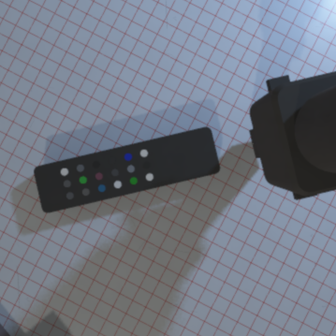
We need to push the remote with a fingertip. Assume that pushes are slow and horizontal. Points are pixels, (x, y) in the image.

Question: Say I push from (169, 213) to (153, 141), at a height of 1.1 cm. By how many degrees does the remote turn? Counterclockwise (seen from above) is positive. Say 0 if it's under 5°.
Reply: 35
